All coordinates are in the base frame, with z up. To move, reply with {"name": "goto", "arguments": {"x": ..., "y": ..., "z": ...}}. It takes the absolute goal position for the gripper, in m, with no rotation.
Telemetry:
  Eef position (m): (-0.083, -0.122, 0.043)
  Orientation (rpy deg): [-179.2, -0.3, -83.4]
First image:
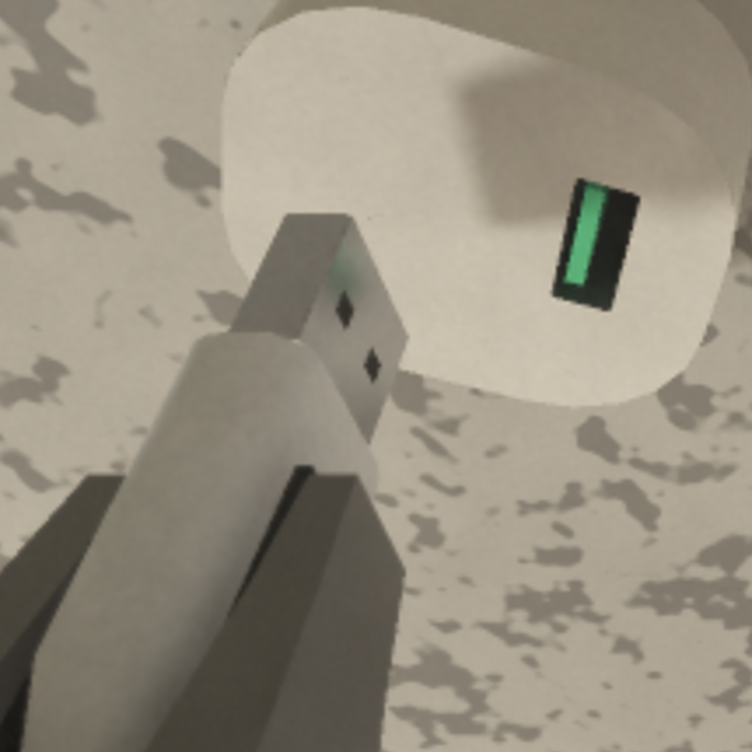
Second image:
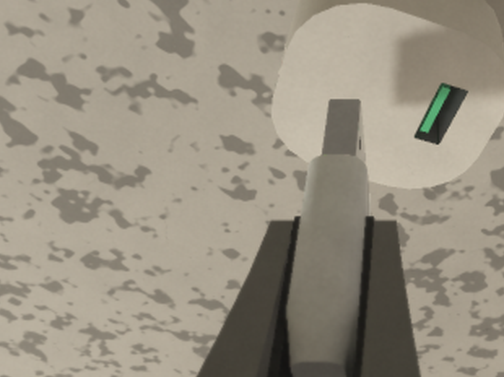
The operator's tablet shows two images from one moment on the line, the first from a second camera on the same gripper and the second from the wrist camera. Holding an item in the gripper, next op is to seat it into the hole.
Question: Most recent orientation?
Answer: [-179.2, -0.3, -83.4]
